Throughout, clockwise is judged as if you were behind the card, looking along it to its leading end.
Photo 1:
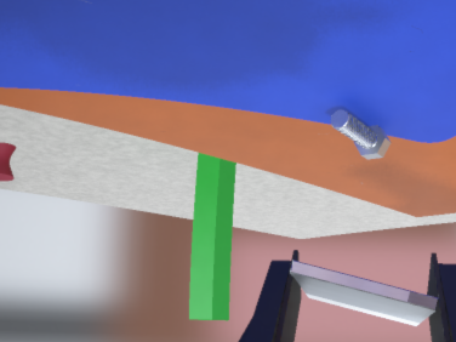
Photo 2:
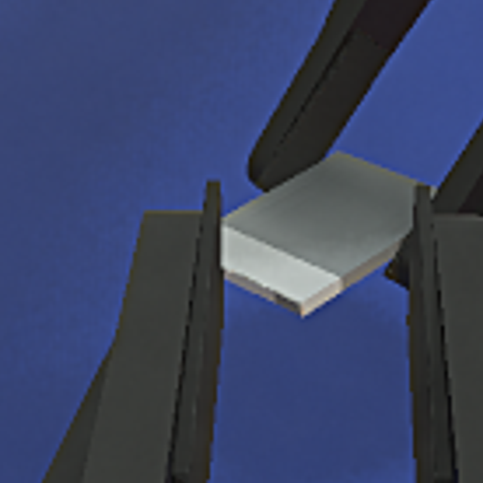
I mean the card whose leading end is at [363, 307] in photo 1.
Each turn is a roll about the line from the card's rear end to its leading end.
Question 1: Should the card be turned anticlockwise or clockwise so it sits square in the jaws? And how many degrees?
13.7° anticlockwise
